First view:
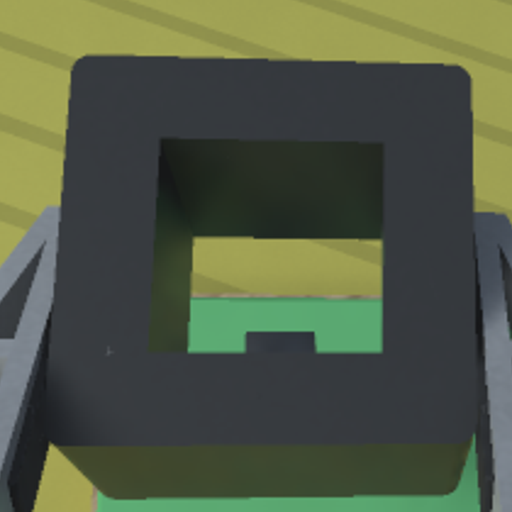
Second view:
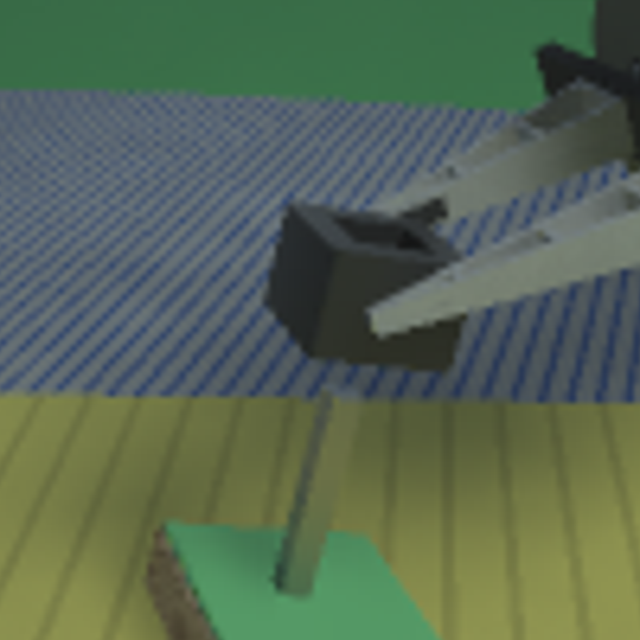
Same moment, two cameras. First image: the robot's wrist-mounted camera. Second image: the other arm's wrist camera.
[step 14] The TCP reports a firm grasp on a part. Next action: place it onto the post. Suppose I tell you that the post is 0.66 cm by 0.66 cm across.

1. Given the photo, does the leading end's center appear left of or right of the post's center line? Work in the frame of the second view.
Left

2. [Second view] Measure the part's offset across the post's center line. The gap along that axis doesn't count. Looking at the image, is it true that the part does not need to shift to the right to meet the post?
No

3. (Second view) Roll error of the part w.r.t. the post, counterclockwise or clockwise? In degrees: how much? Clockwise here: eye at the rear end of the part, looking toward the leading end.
0°

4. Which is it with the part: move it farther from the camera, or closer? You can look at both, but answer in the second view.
Move it closer to the camera, 1 mm.

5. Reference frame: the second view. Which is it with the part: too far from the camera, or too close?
Too far from the camera, 1 mm.
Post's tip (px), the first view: (279, 364)
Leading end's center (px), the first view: (286, 327)
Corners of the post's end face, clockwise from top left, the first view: (245, 331), (314, 332), (313, 397), (243, 397)
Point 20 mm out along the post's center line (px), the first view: (264, 301)
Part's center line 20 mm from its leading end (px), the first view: (271, 251)
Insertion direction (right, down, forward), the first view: [-0.13, 0.31, 0.94]
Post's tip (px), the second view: (343, 392)
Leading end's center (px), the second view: (354, 336)
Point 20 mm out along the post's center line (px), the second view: (368, 300)
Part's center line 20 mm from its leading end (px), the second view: (379, 242)
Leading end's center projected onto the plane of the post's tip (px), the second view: (340, 389)
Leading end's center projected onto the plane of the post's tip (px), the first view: (292, 361)
